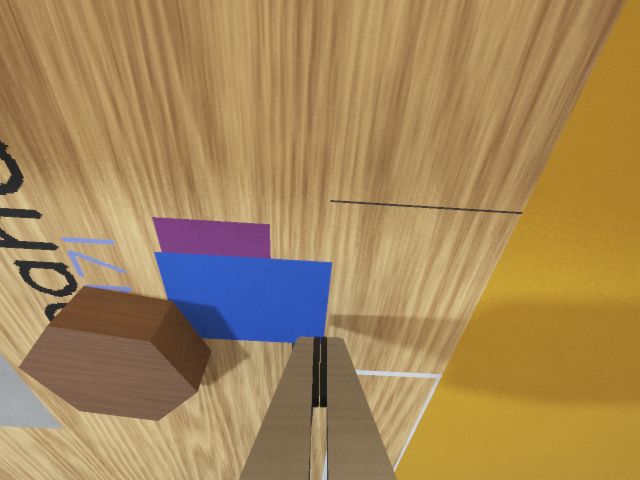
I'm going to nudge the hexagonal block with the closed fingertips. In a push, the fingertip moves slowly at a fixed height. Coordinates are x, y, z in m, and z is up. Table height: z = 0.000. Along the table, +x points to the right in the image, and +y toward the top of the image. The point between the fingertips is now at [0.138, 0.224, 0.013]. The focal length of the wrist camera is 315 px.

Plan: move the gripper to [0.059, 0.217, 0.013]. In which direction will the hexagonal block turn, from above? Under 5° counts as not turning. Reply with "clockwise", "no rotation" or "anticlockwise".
anticlockwise

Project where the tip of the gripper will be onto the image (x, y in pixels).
[130, 349]

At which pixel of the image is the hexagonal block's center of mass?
[123, 358]

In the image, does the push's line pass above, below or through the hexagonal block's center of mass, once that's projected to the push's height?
Above it

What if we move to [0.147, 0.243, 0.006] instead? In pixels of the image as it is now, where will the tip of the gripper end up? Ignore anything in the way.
[342, 295]

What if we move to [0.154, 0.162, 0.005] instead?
[350, 403]
